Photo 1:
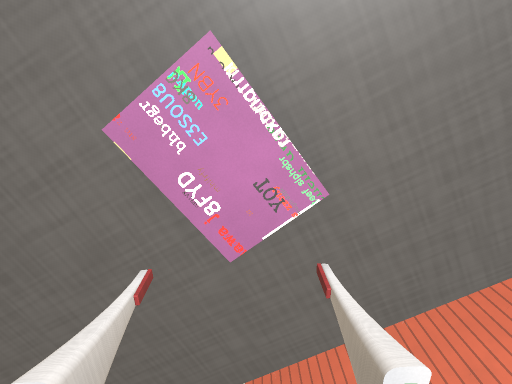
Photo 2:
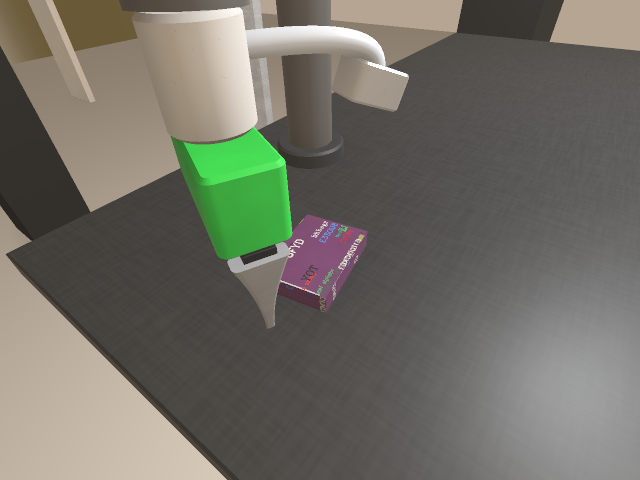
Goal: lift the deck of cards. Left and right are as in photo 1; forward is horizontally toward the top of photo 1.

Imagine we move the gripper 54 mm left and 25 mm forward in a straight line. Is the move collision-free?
No.
